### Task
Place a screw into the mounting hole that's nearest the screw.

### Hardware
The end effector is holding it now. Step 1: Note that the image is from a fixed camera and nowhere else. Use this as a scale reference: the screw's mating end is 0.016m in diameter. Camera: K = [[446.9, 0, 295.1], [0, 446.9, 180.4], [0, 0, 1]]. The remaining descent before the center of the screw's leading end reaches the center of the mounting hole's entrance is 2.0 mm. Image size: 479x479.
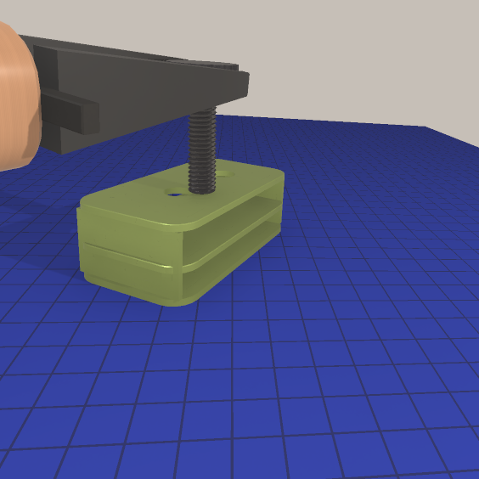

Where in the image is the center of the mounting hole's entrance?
(178, 191)

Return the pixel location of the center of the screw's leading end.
(202, 190)

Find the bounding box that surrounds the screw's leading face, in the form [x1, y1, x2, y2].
[189, 186, 214, 194]

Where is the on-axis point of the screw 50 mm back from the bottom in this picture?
(202, 103)

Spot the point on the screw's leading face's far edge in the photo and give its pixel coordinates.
(201, 186)

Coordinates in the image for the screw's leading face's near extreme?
(202, 194)

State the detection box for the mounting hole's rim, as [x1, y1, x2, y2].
[162, 187, 193, 196]

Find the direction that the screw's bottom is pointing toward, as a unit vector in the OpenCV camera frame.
[-0.06, 0.96, 0.29]

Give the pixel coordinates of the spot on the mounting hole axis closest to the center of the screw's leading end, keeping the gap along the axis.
(178, 188)

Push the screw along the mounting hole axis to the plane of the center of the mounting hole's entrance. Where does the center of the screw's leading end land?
(201, 193)

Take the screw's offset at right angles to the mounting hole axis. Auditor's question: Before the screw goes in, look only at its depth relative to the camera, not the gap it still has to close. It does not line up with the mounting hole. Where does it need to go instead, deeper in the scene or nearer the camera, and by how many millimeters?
Deeper in the scene, 3.3 mm

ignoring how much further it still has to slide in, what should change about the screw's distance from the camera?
make it farther

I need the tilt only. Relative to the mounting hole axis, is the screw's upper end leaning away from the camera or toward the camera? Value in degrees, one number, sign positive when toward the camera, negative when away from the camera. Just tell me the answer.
1

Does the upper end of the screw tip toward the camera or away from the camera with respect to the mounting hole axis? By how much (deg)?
Toward, 1 degree

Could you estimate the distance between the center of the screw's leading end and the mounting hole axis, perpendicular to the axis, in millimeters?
13.8 mm
